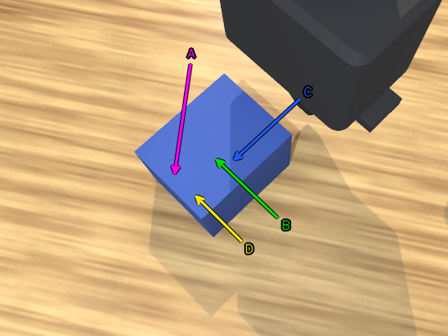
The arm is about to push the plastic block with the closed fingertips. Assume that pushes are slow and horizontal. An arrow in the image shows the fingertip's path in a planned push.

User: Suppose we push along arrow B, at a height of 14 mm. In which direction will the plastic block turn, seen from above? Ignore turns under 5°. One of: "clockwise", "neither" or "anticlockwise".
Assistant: neither
